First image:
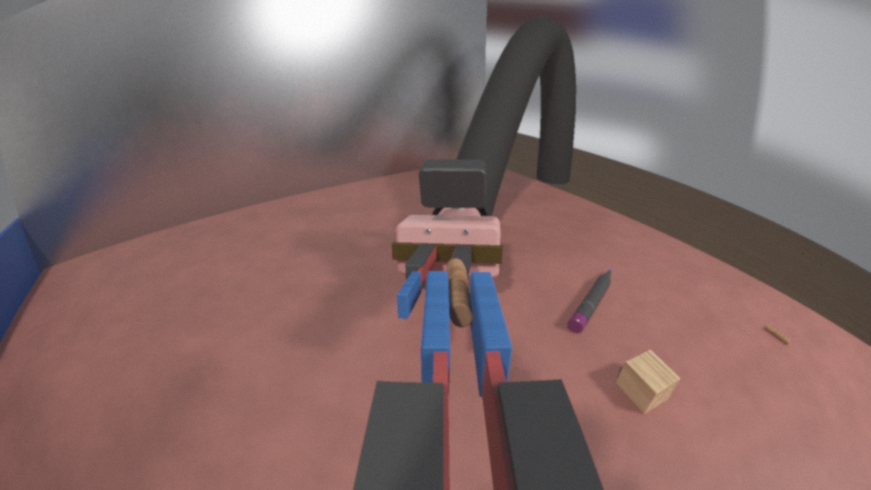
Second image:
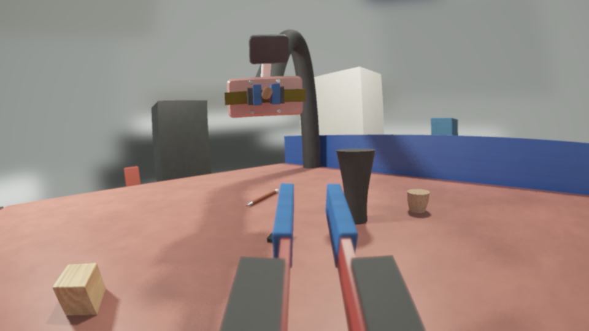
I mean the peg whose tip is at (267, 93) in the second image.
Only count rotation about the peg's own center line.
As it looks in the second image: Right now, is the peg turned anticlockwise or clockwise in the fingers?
clockwise
